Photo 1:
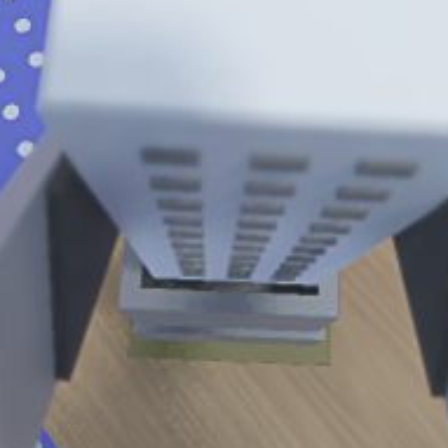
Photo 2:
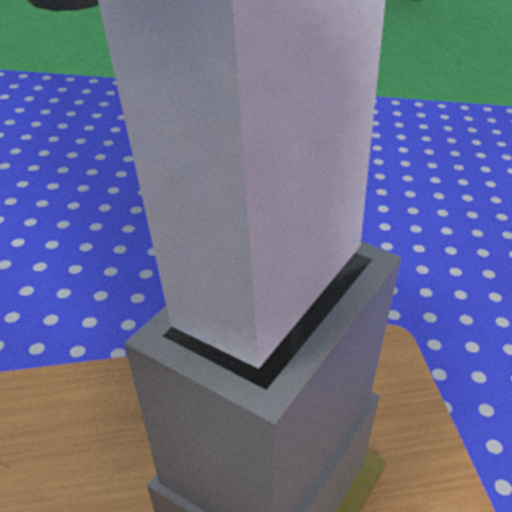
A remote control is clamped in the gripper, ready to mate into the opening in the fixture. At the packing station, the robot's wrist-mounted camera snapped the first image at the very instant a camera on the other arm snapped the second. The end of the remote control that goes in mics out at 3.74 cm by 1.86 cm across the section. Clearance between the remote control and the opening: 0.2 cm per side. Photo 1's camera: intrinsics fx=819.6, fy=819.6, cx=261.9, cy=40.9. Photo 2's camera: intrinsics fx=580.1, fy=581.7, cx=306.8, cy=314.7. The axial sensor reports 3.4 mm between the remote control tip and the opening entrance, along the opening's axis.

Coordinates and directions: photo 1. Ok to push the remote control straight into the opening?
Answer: Yes. It's lined up and straight, so slide it straight in.
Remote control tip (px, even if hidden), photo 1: (237, 240)
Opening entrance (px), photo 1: (232, 242)
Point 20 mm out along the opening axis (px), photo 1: (232, 227)
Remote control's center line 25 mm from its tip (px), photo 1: (241, 223)
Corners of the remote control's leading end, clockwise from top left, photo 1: (163, 199), (315, 207), (314, 281), (157, 274)
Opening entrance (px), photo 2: (275, 294)
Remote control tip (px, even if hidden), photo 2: (272, 285)
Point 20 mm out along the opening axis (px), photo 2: (278, 210)
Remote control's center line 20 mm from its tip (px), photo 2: (269, 197)
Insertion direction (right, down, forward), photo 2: [-0.06, 0.70, 0.71]
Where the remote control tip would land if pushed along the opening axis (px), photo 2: (272, 298)
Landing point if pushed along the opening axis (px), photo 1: (237, 242)

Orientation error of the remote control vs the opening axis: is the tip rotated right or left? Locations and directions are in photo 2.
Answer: Right

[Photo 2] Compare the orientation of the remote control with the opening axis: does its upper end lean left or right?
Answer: Left

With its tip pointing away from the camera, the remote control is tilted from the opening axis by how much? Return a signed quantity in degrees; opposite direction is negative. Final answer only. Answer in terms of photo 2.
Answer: 0

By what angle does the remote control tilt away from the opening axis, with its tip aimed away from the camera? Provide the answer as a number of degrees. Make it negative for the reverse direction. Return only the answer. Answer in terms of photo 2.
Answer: 0

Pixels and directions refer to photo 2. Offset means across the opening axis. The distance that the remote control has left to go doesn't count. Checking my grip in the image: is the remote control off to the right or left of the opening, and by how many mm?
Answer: Left, 1 mm

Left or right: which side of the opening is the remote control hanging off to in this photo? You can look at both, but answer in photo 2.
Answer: left

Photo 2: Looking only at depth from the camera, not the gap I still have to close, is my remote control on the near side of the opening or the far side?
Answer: It's on the near side.

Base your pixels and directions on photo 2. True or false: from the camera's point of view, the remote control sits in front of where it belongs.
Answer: True
